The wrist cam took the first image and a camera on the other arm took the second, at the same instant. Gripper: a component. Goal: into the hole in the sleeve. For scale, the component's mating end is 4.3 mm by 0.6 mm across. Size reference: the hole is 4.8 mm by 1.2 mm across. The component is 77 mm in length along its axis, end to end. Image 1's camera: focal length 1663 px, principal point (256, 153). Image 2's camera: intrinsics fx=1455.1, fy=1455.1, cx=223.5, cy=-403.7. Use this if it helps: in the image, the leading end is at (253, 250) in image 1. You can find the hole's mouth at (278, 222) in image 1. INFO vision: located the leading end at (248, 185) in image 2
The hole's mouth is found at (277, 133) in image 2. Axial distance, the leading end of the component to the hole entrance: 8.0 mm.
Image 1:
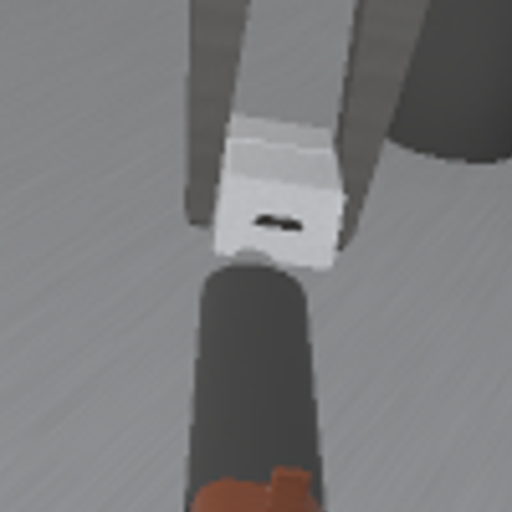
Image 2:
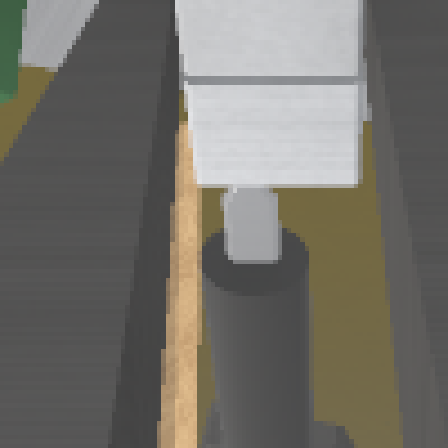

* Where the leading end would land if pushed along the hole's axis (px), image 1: (253, 222)
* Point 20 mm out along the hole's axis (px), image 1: (282, 297)
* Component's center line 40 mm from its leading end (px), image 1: (255, 450)
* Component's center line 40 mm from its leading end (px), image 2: (264, 401)
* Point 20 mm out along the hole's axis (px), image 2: (283, 265)
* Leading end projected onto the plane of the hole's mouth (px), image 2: (244, 128)
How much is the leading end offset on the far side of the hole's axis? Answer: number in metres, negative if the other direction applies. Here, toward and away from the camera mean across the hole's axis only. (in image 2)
0.001
